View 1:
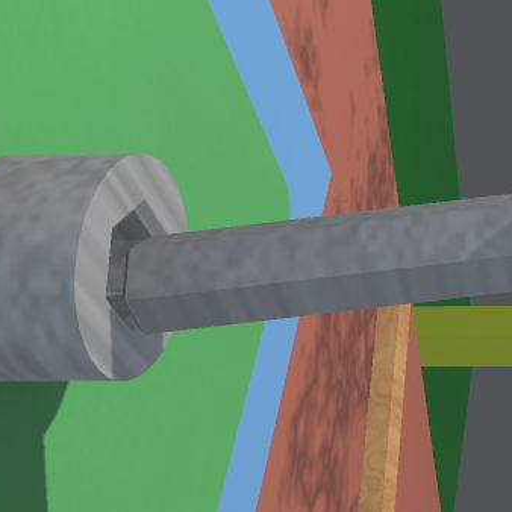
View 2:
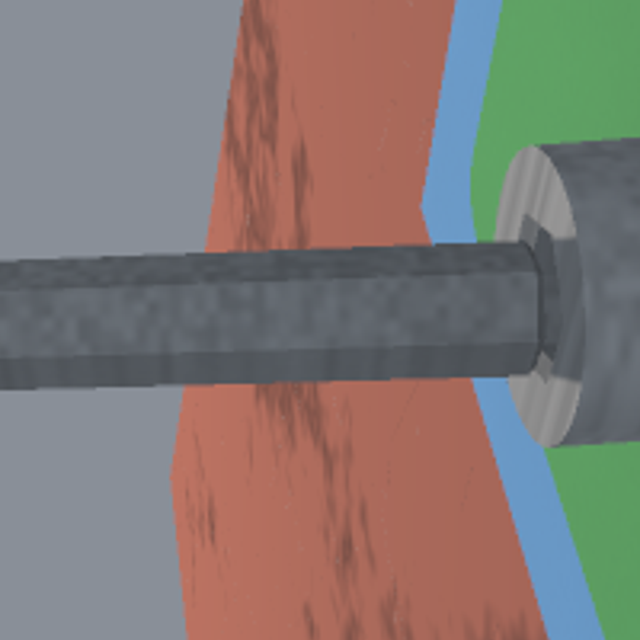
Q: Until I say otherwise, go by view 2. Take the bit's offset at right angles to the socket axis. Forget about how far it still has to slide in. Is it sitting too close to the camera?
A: Yes
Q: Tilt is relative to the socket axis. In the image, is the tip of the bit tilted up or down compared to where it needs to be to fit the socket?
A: down
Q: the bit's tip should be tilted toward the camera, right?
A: no
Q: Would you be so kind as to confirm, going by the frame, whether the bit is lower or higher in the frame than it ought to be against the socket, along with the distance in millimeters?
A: Lower, 0.6 mm
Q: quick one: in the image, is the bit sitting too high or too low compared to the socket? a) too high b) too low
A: b
